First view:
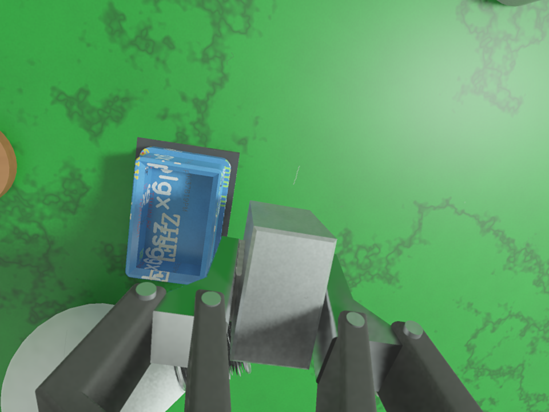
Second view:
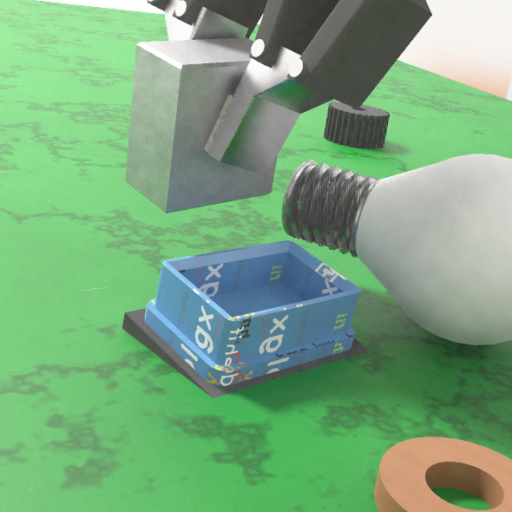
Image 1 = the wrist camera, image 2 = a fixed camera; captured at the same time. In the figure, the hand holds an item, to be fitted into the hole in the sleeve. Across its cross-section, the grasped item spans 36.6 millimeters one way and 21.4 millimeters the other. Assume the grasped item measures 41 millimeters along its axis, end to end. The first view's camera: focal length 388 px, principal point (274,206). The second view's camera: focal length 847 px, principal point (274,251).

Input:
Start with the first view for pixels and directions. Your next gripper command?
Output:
Tilt the item's back end 4.3° farther from the camera, pivoting on its leading end. Shift the item 0.0368 m left. Then guide it straight in.
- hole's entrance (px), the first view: (172,225)
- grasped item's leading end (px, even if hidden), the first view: (270,254)
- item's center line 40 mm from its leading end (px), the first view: (282,300)
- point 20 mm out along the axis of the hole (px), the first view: (160,243)
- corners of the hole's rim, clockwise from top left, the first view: (144,167), (212,177), (199,278), (134,269)
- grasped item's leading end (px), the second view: (199,189)
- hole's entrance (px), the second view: (264,275)
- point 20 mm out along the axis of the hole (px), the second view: (281,207)
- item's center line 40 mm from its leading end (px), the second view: (216,53)
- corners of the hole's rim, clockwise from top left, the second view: (177,264), (289,245), (347,286), (233,311)
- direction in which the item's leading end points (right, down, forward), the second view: [-0.15, 0.87, 0.46]
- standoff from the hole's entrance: 0.0081 m
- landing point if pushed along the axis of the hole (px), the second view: (194,214)
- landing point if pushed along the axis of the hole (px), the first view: (269,246)
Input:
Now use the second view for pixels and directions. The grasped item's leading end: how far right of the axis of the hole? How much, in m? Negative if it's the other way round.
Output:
-0.0226
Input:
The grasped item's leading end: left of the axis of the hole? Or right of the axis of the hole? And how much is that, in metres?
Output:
left, 0.0226 m
